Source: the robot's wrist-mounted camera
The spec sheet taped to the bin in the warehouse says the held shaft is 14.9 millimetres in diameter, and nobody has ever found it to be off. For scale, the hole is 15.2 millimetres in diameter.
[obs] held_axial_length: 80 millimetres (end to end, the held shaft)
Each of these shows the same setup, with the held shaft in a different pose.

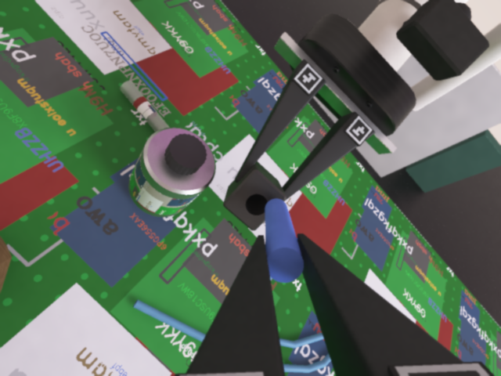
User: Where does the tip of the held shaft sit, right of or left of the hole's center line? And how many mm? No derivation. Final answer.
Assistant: Right, 12.1 mm

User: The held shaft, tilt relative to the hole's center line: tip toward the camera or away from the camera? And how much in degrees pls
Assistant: Away, 3°

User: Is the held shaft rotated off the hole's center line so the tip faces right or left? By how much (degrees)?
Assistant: Right, 3°
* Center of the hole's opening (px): [256, 204]

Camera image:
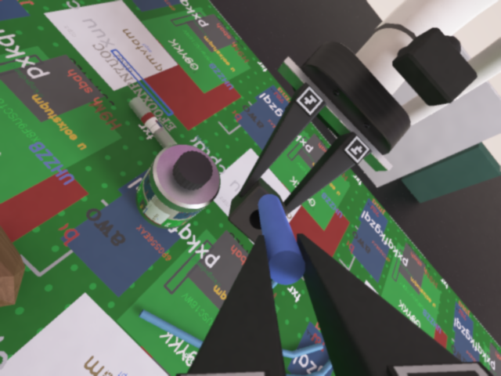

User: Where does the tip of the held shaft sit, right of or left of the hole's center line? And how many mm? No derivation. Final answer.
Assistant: Right, 8.4 mm

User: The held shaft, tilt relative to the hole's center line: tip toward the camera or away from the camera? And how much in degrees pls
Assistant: Toward, 2°
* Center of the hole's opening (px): [259, 219]

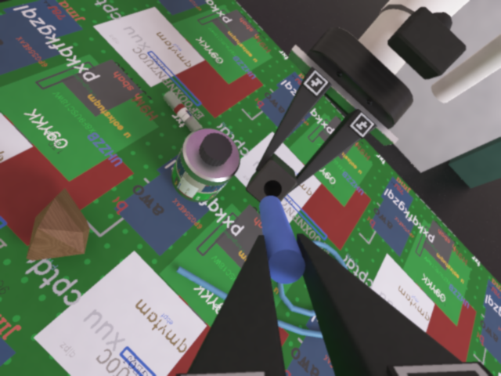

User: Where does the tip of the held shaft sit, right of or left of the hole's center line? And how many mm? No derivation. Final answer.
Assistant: 0.0 mm

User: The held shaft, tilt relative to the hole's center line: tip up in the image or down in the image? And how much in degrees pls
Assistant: 0°

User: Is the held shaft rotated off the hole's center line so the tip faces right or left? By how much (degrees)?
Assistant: Left, 7°
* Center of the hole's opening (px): [272, 189]

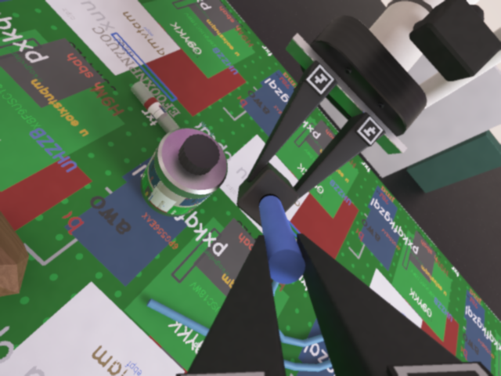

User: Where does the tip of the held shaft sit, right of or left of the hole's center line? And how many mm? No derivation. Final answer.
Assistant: 0.0 mm

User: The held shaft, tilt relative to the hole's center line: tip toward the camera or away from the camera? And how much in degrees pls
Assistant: 0°

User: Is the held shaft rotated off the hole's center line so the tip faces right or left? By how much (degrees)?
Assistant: 0°
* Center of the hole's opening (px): [269, 204]
